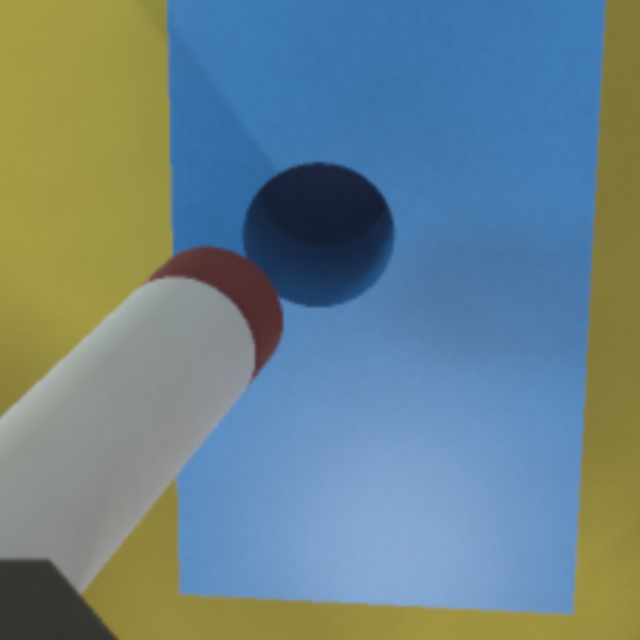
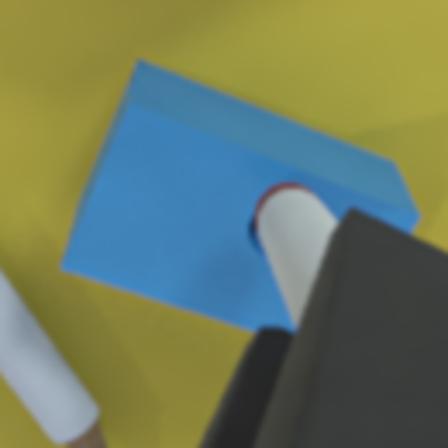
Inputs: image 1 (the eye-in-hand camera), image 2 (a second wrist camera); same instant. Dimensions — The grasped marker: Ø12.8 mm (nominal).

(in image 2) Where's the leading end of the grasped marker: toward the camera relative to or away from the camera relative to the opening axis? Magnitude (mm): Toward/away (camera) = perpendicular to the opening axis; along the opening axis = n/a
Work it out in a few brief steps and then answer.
Image 2: leading end at x=287, y=214, opening at x=282, y=230
Image 1: leading end at x=217, y=309, opening at x=317, y=235
Let g be the gap along the axis, d the offset away from image 2's camera, and s the offset to the right in image 2
s ≈ 1.5 mm
In image 2 it looks -2.9 mm out along the axis: 0.46 g + 0.89 d - 0.01 s = -2.9
In image 1 it looks 7.6 mm out along the axis: 0.25 g - 0.62 d - 0.74 s = 7.6
Solving: g = 11.7 mm, d = -9.3 mm
So: toward, 9.3 mm
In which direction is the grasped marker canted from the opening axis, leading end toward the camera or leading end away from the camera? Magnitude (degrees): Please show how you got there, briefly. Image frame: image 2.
Leading end at x=287, y=214
30 mm back along its center line: x=308, y=250
If it were straight, that would be at x=302, y=295
The difference has a component of 40.1 px toward the camera
At about 5.37 px/mm, that's 40.1 / 5.37 = 7.5 mm
Its tail end leans asin(7.5 / 30) = 14° that way, so its leading end points away from the camera
So: away, 14 degrees
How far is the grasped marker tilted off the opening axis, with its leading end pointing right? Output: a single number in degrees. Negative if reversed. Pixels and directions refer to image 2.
-4
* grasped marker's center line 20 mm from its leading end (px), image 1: x=136, y=397
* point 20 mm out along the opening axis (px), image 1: x=310, y=296
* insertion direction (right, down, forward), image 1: [0.24, -0.31, 0.92]
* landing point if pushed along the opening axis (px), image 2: x=282, y=189
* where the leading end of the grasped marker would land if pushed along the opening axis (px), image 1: x=228, y=274
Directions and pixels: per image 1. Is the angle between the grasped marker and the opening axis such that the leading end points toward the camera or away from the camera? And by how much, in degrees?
toward, 7 degrees
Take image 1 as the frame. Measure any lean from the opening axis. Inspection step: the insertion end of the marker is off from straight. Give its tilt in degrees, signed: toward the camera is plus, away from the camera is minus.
7°
